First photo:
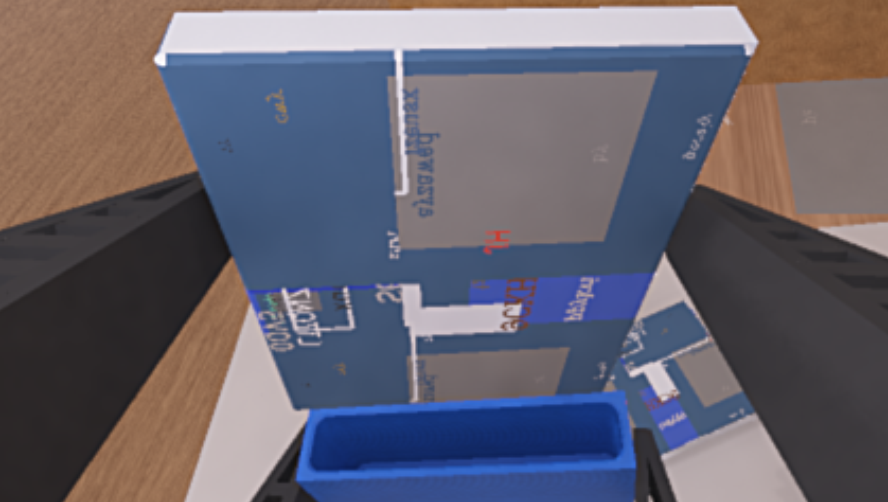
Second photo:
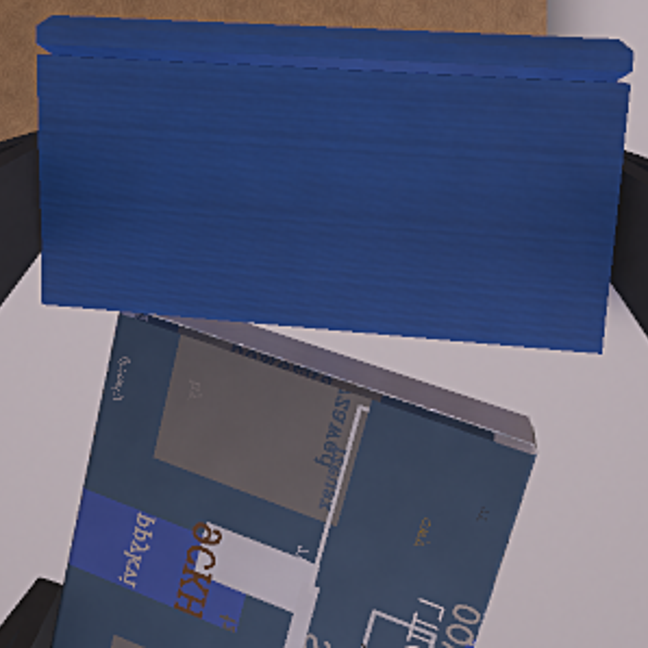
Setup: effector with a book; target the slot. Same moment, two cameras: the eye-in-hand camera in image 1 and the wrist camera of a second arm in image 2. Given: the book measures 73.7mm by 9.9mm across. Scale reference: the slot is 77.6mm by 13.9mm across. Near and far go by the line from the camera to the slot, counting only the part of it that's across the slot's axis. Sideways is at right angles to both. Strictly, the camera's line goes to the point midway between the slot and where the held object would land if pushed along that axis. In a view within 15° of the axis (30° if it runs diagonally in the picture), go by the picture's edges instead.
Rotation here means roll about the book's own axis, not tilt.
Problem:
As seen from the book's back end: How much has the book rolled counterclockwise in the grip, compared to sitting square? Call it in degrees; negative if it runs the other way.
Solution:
5
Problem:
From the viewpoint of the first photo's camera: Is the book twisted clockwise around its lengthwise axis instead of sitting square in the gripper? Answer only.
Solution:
No
